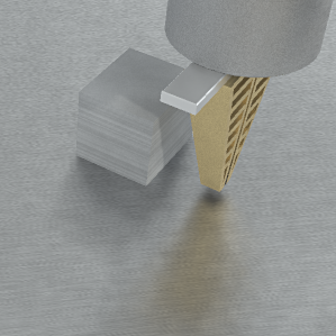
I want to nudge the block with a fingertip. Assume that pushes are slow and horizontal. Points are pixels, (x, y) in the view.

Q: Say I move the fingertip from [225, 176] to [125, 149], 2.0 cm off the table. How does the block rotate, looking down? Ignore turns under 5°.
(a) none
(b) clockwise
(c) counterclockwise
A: b
